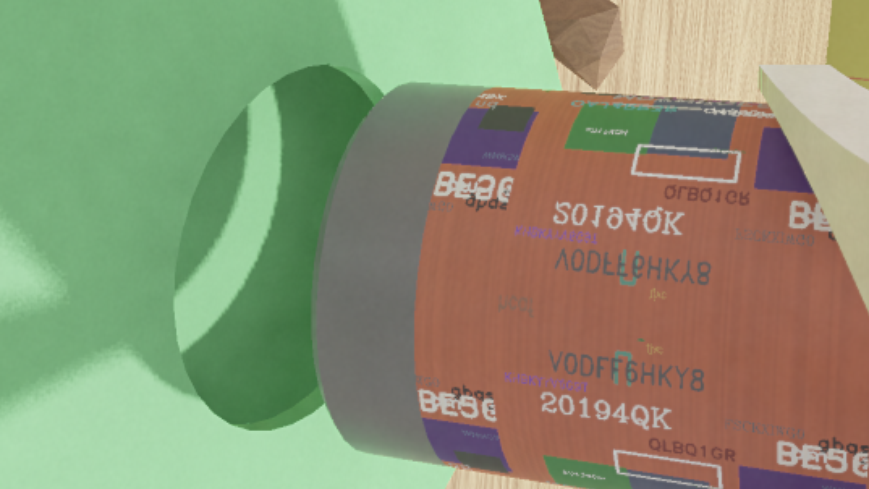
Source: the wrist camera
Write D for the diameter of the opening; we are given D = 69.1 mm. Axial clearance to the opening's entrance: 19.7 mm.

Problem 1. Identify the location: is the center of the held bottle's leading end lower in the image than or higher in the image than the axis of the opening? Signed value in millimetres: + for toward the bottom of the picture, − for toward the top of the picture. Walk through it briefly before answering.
Leading end at (392, 261), opening at (310, 244)
Gap along the axis ≈ 19.7 mm
Pushed straight in, it lands at (306, 241)
Its miss has a component of 1.9 px toward the top of the picture
Scale that way ≈ 5.4 px/mm
Offset = 1.9 / 5.4 = 0.4 mm
Final answer: -0.4
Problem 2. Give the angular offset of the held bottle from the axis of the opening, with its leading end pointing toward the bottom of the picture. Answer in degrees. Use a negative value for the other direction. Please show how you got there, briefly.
Leading end at (392, 261)
50 mm back along its center line: (664, 291)
If it were straight, that would be at (648, 320)
The difference has a component of 32.3 px toward the top of the picture
At about 6.19 px/mm, that's 32.3 / 6.19 = 5.2 mm
Its tail end leans asin(5.2 / 50) = 6° that way, so its leading end points toward the bottom of the picture
Final answer: 6
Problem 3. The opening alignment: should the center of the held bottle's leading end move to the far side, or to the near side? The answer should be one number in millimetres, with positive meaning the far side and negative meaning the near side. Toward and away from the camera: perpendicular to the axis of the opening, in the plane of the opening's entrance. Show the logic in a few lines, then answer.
Leading end at (392, 261), opening at (310, 244)
Gap along the axis ≈ 19.7 mm
Pushed straight in, it lands at (306, 241)
Its miss has a component of 4.3 px to the near side
Scale that way ≈ 3.19 px/mm
Offset = 4.3 / 3.19 = 1.3 mm
Final answer: 1.3
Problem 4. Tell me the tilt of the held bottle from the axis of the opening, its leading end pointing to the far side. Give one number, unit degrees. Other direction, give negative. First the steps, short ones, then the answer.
If it were straight, the held bottle would be seen about 57° from end-on
It's seen about 67° from end-on
Its tail end leans 67 - 57 = 10° to the far side, so its leading end points to the near side
Final answer: -10
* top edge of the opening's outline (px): (356, 71)
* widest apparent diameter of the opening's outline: 375 px
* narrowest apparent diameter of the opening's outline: 222 px
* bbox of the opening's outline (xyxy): [174, 64, 411, 430]
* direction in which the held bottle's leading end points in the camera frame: [-0.96, -0.04, 0.28]
